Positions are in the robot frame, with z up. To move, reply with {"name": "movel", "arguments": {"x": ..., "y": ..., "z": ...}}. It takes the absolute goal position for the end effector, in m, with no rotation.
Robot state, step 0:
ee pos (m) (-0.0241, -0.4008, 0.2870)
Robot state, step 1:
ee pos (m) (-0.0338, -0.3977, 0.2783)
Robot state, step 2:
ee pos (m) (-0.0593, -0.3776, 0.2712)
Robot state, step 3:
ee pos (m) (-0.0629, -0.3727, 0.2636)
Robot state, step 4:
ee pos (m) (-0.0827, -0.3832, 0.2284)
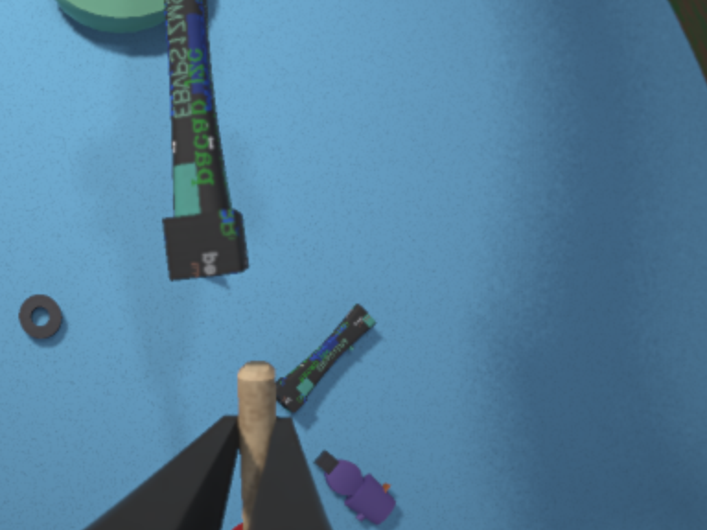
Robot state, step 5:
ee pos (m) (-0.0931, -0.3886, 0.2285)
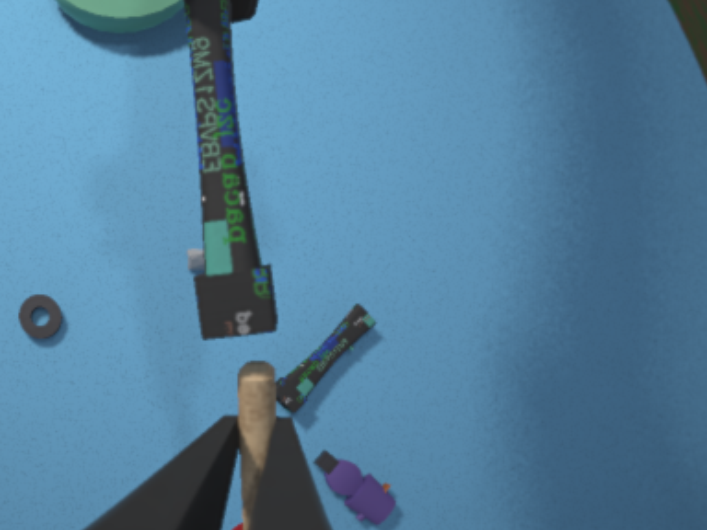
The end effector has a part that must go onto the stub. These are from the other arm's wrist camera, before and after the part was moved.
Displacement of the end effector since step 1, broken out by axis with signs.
(-0.0593, 0.0091, -0.0498)

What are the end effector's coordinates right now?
(-0.0931, -0.3886, 0.2285)

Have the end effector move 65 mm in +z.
{"name": "movel", "arguments": {"x": -0.0931, "y": -0.3886, "z": 0.2935}}
